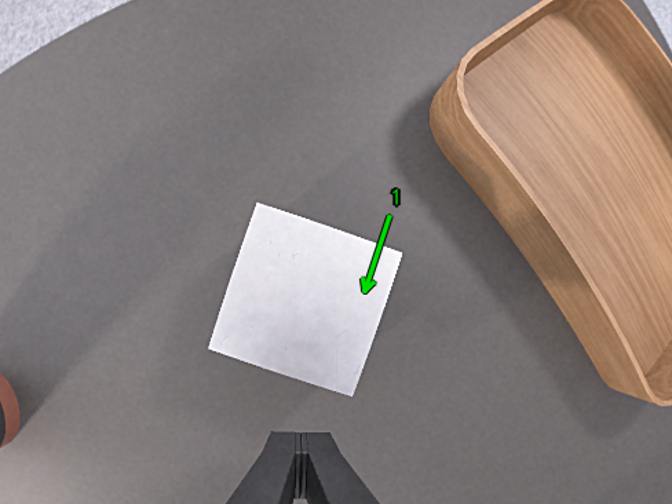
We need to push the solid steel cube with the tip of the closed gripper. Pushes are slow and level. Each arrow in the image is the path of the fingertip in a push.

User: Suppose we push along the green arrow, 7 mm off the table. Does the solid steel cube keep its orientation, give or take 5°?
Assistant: No
